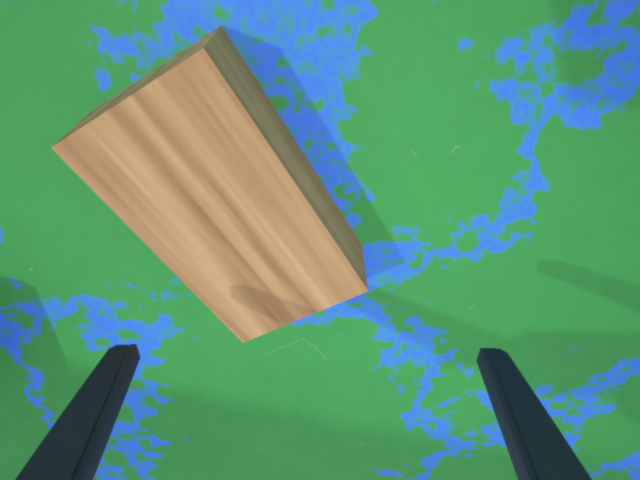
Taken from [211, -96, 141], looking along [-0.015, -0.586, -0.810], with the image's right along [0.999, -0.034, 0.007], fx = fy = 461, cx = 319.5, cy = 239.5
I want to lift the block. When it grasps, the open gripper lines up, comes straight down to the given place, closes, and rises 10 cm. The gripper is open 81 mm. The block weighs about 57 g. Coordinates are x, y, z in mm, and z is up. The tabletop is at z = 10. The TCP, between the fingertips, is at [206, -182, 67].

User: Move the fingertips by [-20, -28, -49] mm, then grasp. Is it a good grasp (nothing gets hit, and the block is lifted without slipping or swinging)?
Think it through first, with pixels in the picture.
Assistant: Open fingertips: [146, 297] and [370, 300]
Their height above the table: 8 mm
Way in: clear.
The fingers overlap it by 16 mm from their tips.
They meet a corner or a slope.
That's too steep for friction to hold.
Answer: No

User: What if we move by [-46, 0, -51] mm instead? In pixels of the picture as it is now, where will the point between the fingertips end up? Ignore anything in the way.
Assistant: [172, 234]

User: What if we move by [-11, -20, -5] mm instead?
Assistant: [273, 386]
